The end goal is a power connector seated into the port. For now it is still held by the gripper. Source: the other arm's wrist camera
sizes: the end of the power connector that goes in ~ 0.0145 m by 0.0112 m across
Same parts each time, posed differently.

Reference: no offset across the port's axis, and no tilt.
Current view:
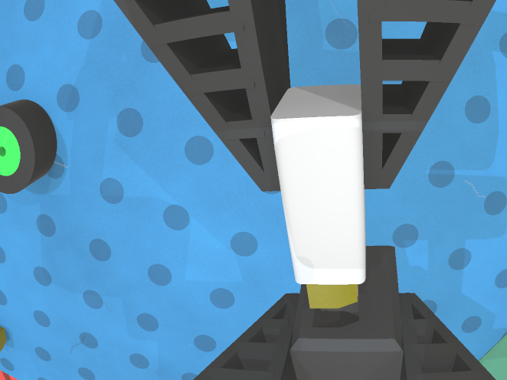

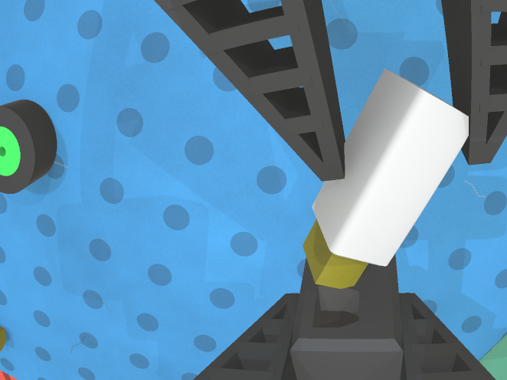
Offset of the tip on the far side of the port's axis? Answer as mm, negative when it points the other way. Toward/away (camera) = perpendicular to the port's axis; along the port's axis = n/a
1.8
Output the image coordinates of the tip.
(328, 268)
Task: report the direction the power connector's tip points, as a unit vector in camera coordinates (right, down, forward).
[-0.44, 0.80, 0.41]
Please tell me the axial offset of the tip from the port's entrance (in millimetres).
11.6 mm

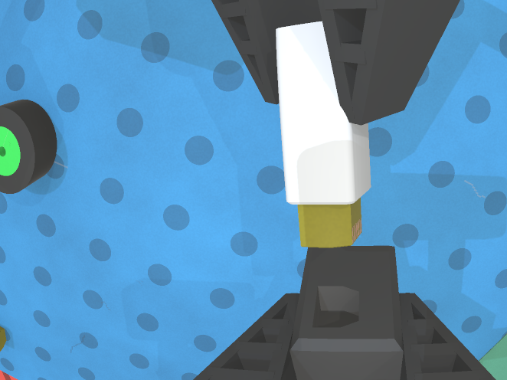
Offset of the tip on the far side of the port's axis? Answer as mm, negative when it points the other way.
3.2
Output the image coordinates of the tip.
(334, 238)
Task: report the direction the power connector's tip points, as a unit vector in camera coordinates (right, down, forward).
[0.05, 0.97, 0.25]
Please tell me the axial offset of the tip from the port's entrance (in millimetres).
19.5 mm

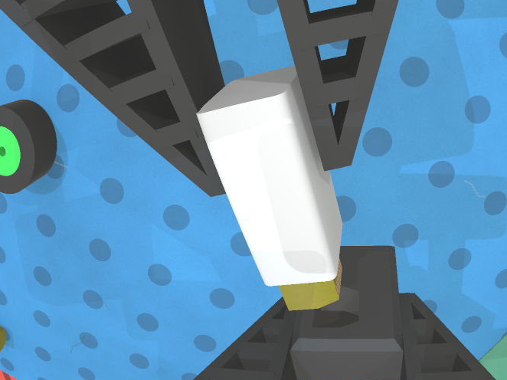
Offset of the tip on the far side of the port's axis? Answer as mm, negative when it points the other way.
-4.4
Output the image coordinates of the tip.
(317, 286)
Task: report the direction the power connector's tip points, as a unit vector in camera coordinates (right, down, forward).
[0.20, 0.80, 0.57]
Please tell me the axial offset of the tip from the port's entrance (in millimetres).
12.1 mm

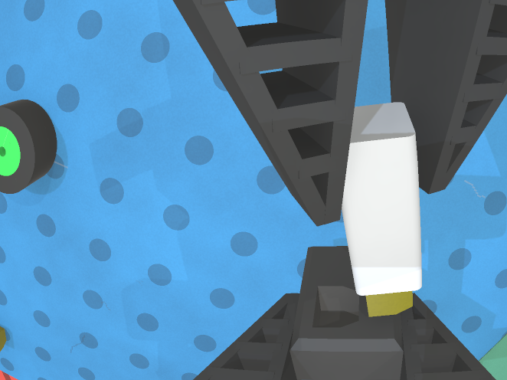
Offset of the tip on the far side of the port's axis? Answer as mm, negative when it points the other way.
2.2
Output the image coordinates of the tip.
(389, 294)
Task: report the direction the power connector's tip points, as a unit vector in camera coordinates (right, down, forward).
[0.15, 0.81, 0.57]
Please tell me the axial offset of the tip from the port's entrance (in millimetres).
1.5 mm

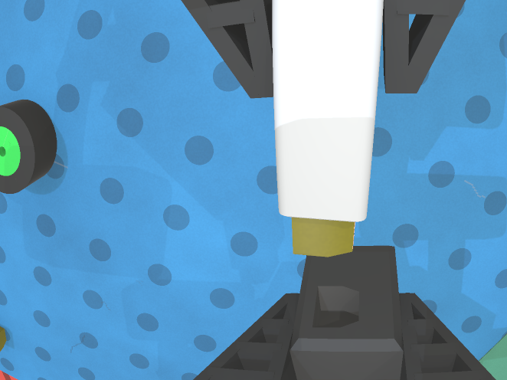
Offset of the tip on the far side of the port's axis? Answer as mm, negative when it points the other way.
-5.6
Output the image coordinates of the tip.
(326, 234)
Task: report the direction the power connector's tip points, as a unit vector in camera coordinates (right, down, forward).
[-0.04, 0.81, 0.58]
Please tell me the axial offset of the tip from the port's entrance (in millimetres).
27.4 mm

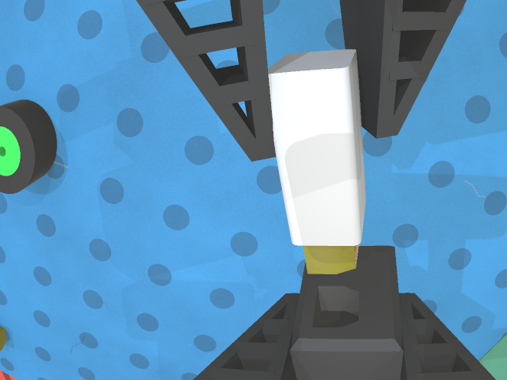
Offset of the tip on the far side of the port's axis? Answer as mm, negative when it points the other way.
4.7
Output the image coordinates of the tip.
(335, 255)
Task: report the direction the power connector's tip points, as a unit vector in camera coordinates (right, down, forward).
[0.08, 0.82, 0.57]
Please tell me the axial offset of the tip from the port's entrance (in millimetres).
13.2 mm

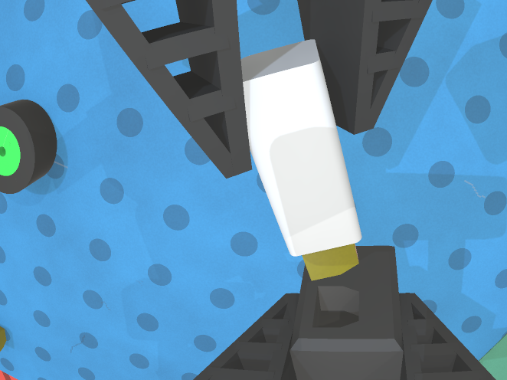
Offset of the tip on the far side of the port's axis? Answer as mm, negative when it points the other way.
1.9
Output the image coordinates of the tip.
(333, 254)
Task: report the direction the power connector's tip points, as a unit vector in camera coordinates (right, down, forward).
[0.21, 0.76, 0.62]
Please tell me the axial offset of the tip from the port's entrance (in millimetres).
15.8 mm
